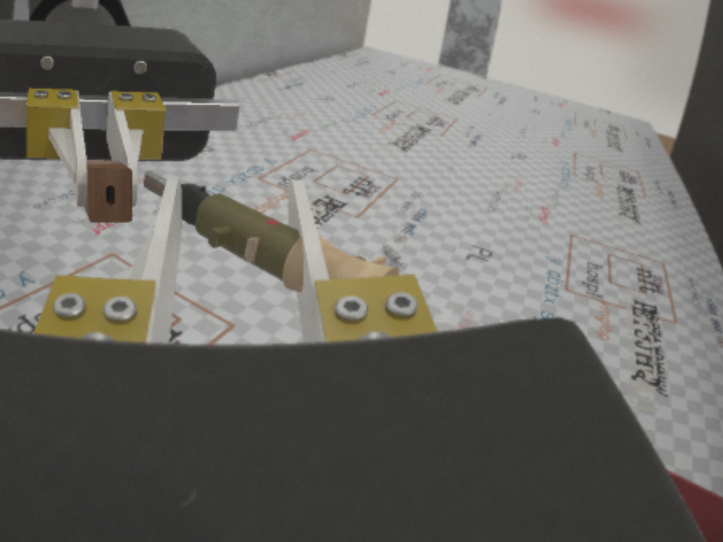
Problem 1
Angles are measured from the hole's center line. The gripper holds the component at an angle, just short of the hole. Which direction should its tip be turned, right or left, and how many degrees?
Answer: Right, 26.3 degrees

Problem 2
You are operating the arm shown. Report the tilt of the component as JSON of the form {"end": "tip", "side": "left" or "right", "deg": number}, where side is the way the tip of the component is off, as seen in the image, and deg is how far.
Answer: {"end": "tip", "side": "left", "deg": 26.3}

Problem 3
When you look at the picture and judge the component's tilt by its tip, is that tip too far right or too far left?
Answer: The tip is too far left.

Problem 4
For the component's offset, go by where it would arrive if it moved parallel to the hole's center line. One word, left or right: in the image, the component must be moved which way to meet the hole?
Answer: left

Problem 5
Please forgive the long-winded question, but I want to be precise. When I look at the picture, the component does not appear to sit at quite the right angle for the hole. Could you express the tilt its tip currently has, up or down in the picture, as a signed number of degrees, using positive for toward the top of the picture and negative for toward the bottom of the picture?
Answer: +14.1°

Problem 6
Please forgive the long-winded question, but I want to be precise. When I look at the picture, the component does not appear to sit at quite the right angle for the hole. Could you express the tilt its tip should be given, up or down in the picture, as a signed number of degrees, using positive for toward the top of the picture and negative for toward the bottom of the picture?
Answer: -14.1°

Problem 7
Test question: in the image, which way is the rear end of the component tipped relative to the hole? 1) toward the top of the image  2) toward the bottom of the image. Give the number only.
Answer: 2

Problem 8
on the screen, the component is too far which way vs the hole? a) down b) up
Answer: b

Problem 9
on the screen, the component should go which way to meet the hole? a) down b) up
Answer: a

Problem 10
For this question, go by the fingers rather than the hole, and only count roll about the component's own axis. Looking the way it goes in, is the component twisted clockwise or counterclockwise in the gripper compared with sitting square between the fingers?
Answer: It's twisted clockwise in the gripper.

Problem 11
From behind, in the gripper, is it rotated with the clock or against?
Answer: with

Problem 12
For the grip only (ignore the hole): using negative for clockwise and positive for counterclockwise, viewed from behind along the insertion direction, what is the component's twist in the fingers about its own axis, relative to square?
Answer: -13.0°
